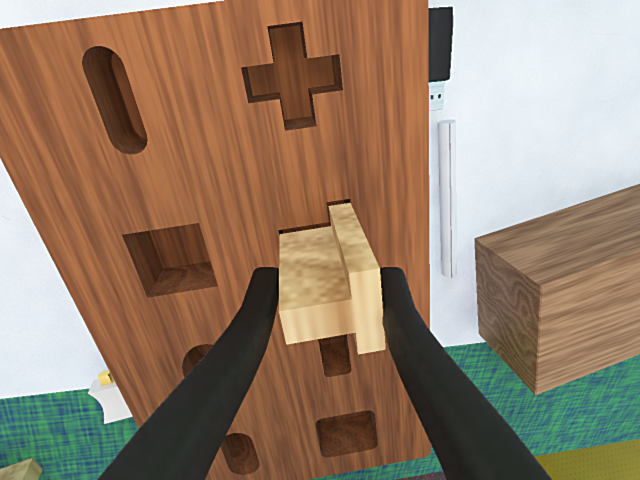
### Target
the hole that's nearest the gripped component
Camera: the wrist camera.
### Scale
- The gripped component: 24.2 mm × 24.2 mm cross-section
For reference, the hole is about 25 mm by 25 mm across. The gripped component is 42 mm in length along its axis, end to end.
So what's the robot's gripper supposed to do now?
It's lined up and straight, so slide it straight in.
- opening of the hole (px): (317, 238)
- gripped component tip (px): (318, 242)
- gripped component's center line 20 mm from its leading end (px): (324, 272)
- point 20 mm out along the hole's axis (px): (323, 267)
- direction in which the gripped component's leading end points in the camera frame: [-0.12, -0.44, 0.89]
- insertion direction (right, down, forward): [-0.12, -0.44, 0.89]
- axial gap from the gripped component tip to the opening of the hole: 2.6 mm
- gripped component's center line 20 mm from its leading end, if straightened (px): (324, 272)
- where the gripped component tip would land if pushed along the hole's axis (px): (317, 238)
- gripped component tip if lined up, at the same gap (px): (318, 242)
